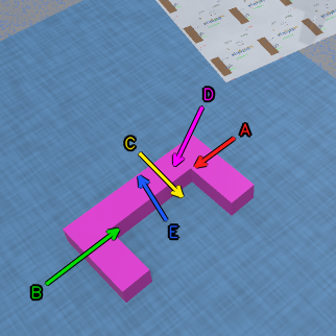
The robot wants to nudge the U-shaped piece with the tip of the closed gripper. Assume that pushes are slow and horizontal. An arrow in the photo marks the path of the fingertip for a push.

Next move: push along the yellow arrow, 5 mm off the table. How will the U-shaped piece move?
It slides, and turns clockwise by about 25° (seen from above).
